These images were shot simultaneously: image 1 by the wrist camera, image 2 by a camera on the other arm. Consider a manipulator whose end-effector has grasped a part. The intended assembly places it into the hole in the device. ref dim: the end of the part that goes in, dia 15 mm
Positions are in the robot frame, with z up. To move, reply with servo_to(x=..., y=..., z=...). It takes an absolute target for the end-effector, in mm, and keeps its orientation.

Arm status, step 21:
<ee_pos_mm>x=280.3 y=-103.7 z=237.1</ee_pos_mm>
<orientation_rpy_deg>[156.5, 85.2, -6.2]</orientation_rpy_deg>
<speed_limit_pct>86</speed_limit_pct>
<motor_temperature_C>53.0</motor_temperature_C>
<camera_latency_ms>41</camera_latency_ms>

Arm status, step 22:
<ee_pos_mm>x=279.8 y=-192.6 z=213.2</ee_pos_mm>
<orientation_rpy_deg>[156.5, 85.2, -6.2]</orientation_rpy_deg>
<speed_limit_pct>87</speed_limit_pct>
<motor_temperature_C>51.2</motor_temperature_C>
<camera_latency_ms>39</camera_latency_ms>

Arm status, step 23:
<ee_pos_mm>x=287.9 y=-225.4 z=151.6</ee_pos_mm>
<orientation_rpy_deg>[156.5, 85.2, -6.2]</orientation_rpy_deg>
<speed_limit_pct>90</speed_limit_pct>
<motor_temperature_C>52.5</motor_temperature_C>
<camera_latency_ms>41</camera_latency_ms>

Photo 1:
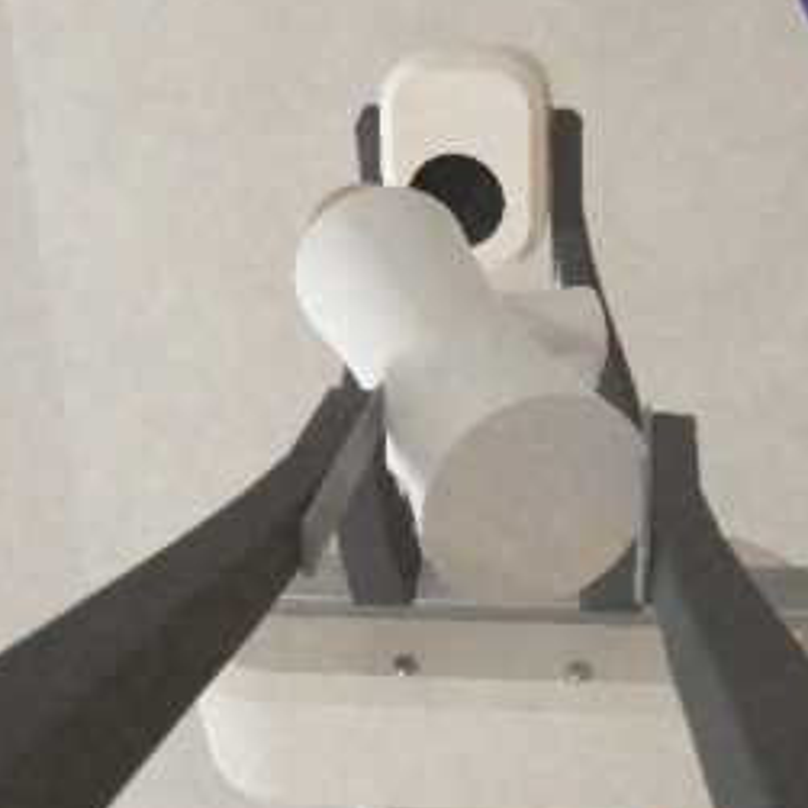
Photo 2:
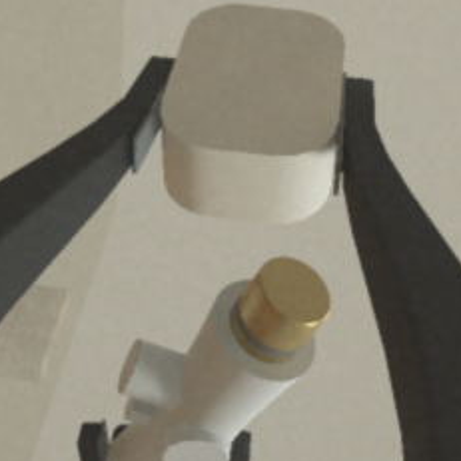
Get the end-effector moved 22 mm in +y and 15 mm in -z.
servo_to(x=287.9, y=-203.4, z=136.6)
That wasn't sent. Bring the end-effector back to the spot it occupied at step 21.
servo_to(x=280.3, y=-103.7, z=237.1)
